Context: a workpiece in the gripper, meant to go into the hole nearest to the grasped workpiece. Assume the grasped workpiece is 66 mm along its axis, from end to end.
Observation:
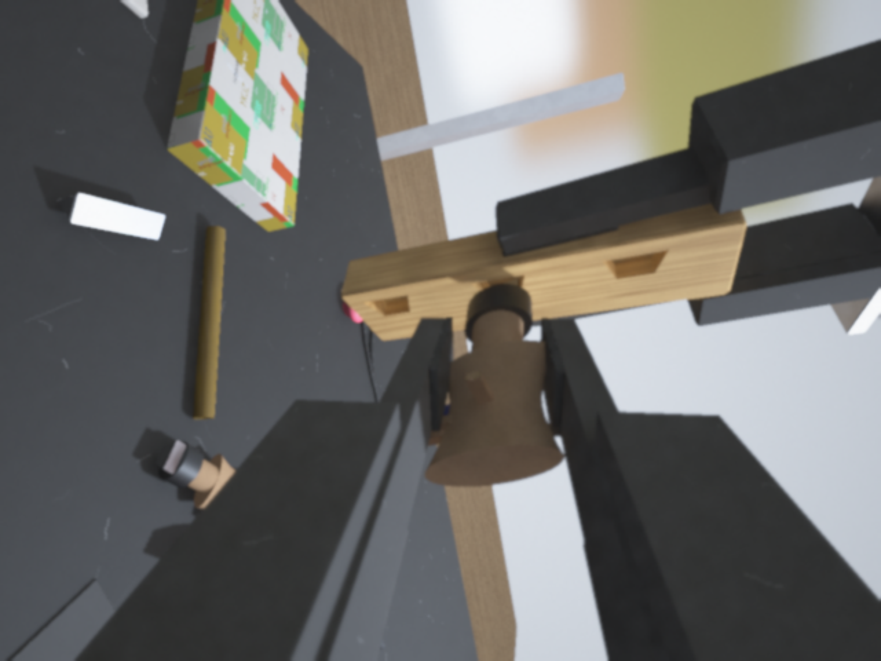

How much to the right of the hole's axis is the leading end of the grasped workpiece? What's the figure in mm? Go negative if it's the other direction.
-0.6
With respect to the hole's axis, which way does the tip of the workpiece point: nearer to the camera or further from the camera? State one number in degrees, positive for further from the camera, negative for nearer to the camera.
21
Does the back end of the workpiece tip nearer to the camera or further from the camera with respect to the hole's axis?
Nearer
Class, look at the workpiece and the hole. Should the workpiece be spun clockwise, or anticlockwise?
clockwise
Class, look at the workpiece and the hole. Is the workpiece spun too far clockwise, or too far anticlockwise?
anticlockwise
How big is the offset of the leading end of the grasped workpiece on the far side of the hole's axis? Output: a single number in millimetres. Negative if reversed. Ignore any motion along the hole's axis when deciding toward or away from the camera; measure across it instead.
0.6
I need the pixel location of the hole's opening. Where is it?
(501, 288)
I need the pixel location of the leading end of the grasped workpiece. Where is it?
(499, 295)
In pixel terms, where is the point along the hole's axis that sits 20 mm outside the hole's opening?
(500, 341)
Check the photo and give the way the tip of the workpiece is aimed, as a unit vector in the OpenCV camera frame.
[0.13, -0.60, 0.79]
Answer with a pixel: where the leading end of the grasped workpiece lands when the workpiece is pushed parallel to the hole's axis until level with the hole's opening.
(499, 289)
